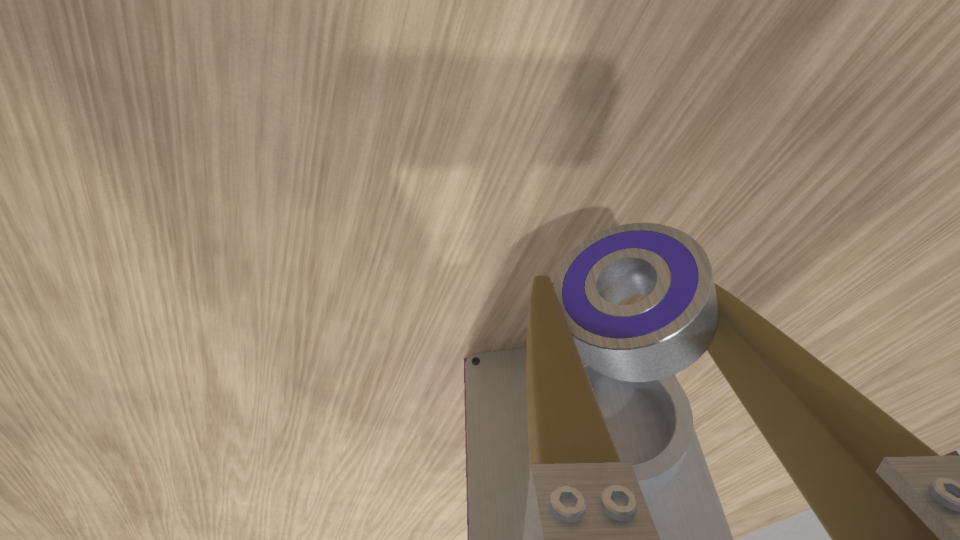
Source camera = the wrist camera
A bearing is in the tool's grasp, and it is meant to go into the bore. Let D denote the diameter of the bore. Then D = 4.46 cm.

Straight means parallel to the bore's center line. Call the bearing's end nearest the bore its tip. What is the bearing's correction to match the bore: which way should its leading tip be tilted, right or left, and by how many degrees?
Left, 16 degrees
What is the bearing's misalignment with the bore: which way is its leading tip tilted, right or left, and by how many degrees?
Right, 16 degrees
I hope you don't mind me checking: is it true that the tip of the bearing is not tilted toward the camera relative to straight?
Yes
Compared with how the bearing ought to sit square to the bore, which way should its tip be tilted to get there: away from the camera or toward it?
Toward it
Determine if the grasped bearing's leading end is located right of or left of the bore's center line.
Right
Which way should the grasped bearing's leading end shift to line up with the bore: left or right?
Left
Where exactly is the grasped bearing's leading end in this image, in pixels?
[639, 316]
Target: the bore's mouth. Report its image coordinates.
[616, 408]
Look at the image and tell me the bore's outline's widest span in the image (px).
118 px
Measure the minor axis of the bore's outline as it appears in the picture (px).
100 px
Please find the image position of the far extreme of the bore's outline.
[624, 362]
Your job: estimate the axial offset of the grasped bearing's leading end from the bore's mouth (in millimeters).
61.6 mm
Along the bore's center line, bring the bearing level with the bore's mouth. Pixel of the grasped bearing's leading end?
[622, 410]
